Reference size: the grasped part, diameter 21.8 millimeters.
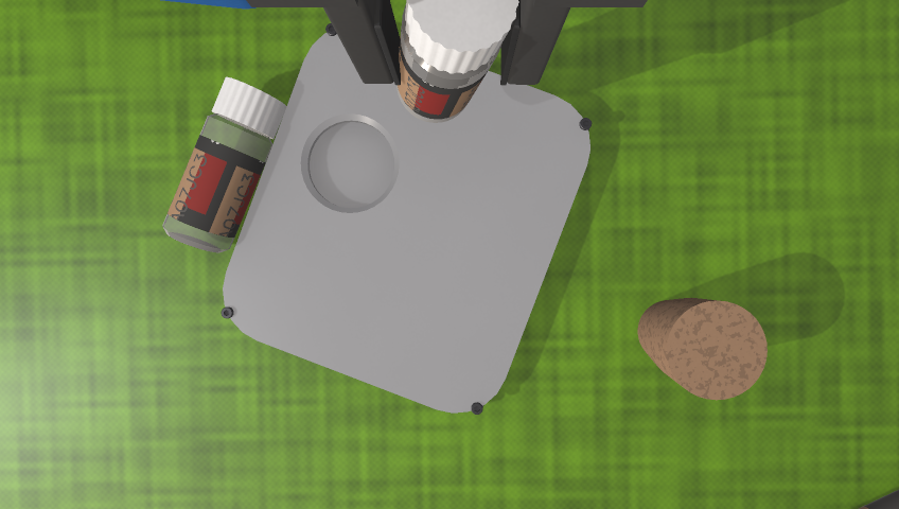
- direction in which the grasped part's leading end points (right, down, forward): [-0.13, -0.02, 0.99]
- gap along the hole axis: 22 mm
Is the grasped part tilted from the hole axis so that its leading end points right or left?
left
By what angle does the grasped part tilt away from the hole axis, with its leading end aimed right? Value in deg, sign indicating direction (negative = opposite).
-9
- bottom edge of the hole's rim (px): (350, 207)
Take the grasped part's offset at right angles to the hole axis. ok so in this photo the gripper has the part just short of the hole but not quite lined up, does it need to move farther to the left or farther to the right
farther to the left
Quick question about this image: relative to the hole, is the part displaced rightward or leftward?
It's displaced rightward.
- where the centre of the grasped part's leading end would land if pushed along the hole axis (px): (437, 107)
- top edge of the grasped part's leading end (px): (433, 56)
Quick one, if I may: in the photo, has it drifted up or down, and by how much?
Up, 18 mm
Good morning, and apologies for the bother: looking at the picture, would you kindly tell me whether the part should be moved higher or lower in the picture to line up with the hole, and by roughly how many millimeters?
Lower, by 18 mm
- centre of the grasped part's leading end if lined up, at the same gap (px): (333, 150)
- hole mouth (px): (349, 163)
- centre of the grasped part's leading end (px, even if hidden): (433, 86)
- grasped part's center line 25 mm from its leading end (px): (444, 55)
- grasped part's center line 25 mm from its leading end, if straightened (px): (428, 54)
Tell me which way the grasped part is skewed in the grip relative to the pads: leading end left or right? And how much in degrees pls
9 deg left
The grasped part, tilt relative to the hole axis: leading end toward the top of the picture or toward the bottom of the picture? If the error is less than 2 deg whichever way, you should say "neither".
neither
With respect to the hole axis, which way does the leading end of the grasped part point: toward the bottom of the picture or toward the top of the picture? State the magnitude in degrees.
0 deg
